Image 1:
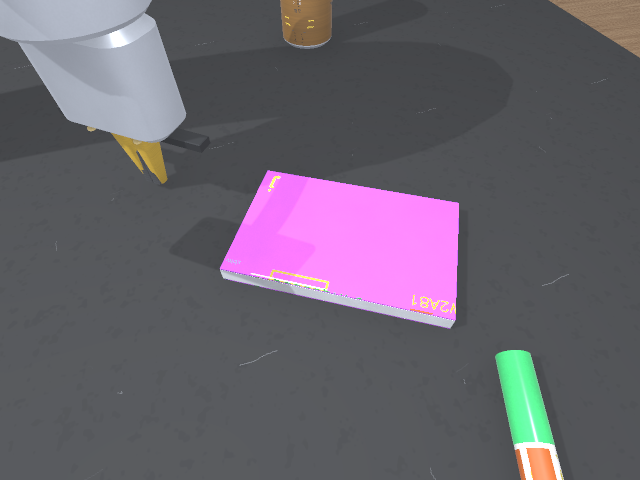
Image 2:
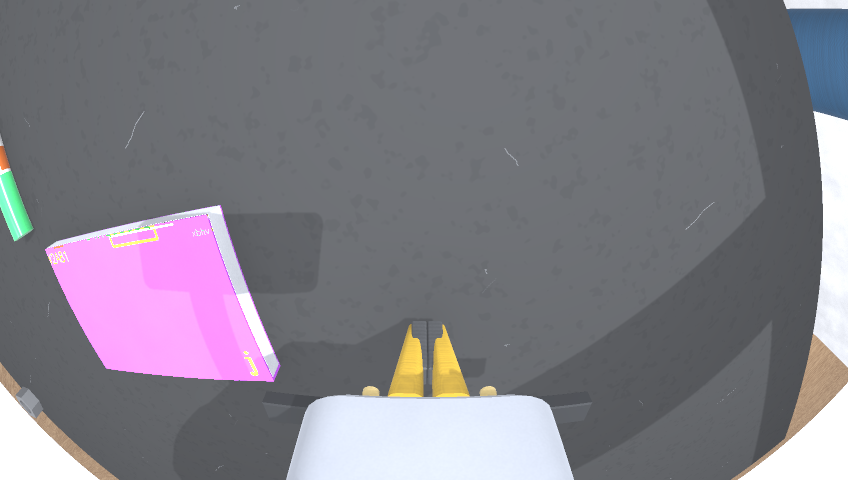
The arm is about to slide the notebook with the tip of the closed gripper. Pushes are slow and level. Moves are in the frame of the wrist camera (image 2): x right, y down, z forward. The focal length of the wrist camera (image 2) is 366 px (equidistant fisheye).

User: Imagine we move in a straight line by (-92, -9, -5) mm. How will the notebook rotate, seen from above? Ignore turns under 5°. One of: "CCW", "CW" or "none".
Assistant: none
